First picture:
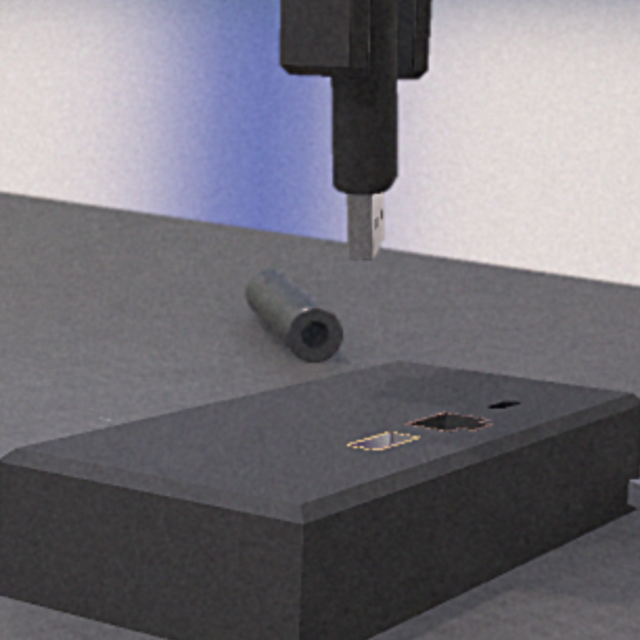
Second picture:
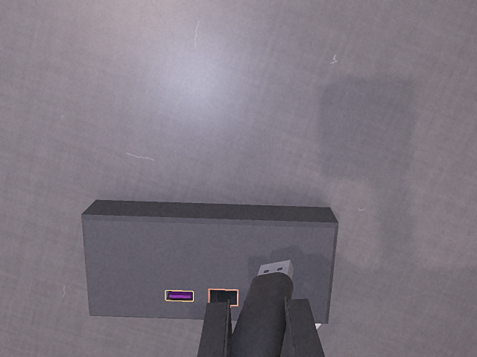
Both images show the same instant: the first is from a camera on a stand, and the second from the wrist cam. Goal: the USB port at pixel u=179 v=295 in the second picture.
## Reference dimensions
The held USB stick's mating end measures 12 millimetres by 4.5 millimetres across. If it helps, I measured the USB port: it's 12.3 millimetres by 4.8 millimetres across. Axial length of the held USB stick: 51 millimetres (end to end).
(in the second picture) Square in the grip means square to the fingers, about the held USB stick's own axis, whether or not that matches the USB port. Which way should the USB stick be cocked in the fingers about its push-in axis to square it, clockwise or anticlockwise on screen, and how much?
clockwise, 16°
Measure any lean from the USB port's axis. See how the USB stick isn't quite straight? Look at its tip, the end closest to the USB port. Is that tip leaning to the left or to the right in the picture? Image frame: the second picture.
Right
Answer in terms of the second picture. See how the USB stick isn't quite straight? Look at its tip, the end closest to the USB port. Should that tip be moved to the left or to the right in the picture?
Left
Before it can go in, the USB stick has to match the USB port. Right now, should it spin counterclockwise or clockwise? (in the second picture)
clockwise
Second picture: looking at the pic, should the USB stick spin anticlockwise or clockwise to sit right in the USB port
clockwise
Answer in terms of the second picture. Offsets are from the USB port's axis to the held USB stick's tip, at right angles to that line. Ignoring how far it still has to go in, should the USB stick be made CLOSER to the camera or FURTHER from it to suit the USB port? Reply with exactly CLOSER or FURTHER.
FURTHER
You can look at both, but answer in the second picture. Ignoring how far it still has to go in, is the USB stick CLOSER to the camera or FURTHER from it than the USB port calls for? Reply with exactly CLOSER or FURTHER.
CLOSER
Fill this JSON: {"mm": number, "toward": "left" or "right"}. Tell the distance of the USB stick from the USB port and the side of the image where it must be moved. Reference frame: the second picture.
{"mm": 39, "toward": "left"}
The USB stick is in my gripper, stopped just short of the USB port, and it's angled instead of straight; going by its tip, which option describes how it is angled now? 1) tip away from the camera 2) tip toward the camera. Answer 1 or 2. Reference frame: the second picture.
2
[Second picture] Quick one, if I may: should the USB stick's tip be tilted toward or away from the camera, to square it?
Away
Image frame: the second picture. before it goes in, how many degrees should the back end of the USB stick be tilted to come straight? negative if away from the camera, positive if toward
+5°
